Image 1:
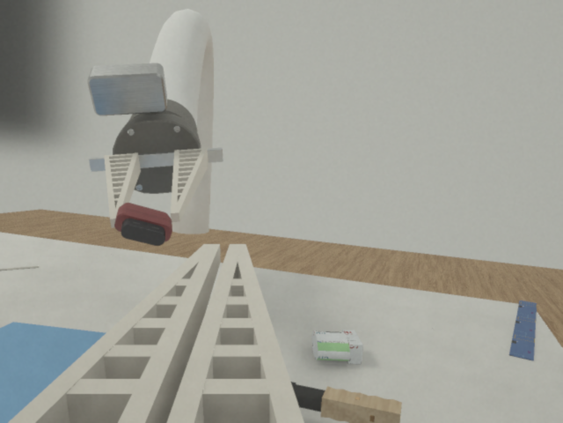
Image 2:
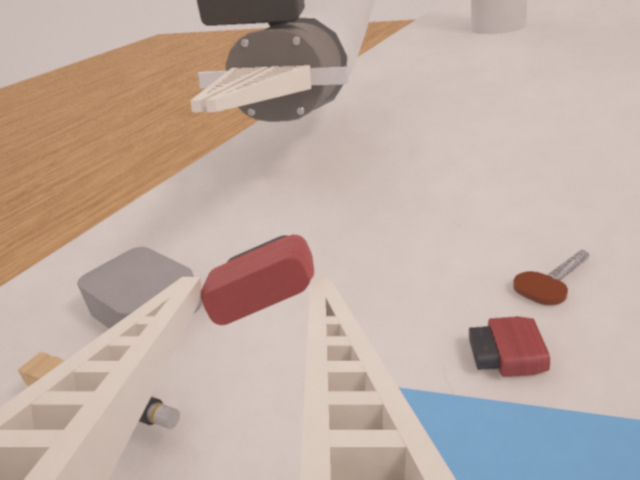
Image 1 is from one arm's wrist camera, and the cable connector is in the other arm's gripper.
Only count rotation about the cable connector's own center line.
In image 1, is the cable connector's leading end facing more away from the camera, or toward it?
toward
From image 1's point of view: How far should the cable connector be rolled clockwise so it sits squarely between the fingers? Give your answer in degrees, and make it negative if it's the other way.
-24
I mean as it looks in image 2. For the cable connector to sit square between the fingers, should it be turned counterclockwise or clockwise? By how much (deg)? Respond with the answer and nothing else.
clockwise, 24°
